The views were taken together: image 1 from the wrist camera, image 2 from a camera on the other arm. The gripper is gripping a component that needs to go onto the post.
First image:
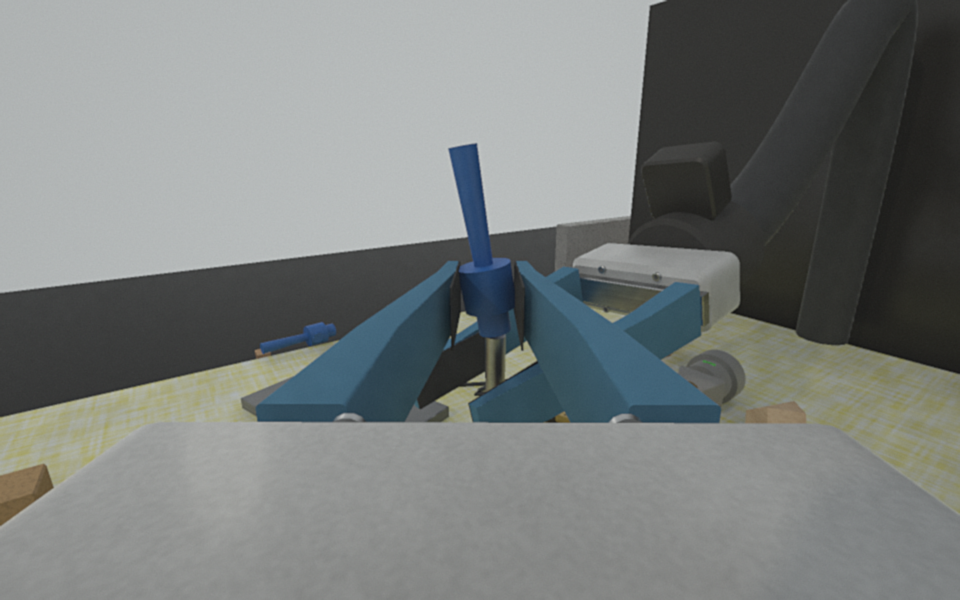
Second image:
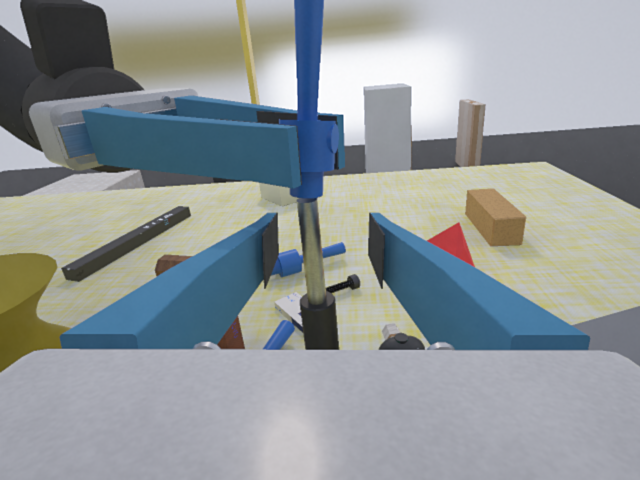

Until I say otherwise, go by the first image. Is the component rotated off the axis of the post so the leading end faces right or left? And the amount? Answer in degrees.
Right, 9.6 degrees
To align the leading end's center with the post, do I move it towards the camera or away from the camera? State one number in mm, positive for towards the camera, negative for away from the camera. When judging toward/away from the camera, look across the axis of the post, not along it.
0.0
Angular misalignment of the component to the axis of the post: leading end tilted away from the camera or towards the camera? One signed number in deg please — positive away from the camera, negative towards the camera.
0.0
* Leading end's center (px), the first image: [495, 331]
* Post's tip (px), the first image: [495, 335]
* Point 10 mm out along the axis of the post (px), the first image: [495, 311]
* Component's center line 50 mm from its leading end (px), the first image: [473, 207]
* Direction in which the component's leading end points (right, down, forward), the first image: [0.17, 0.94, 0.28]
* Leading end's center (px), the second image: [306, 195]
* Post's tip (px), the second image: [306, 199]
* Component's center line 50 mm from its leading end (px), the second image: [308, 53]
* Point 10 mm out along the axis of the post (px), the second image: [304, 174]
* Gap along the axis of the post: 1.7 mm
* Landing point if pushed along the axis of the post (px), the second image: [306, 199]
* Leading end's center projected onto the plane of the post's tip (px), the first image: [495, 335]
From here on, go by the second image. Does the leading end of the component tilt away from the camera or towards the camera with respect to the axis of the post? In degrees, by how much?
Towards, 7.0 degrees
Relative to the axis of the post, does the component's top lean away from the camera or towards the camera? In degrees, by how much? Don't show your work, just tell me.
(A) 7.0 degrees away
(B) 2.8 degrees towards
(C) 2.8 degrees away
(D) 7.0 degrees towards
A
